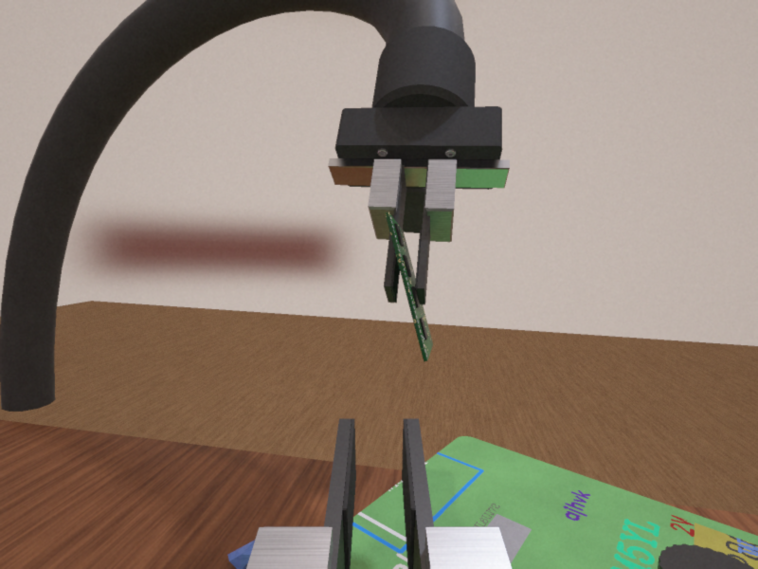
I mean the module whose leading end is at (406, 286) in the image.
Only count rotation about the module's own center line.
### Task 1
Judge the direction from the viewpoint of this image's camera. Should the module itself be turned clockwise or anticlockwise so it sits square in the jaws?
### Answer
clockwise
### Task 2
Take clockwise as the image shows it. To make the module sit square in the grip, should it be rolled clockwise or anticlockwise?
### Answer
clockwise
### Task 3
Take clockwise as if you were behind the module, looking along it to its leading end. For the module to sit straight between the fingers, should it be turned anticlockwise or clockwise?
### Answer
anticlockwise
